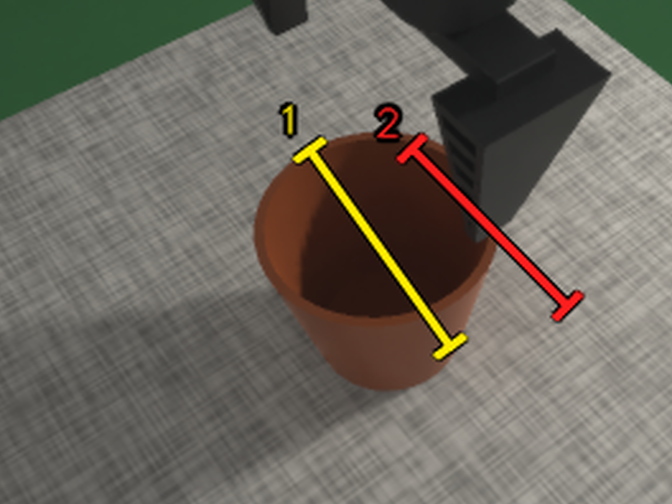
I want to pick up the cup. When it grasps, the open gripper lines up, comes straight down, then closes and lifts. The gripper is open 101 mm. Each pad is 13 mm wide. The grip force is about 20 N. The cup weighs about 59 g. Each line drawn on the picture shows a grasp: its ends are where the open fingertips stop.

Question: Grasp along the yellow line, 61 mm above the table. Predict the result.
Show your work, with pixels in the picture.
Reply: Open fingertips: (309, 150) and (450, 346)
Way in: clear.
The fingers overlap it by 9 mm from their tips.
Width at the pads: 84 mm
Once gripped, the pads press on it head-on.
Weight: about 59 g
Center of mass: (384, 284), 2 mm horizontally from the middle of where it's gripped
The pads can hold that.
Answer: It's held firmly, and lifts cleanly.
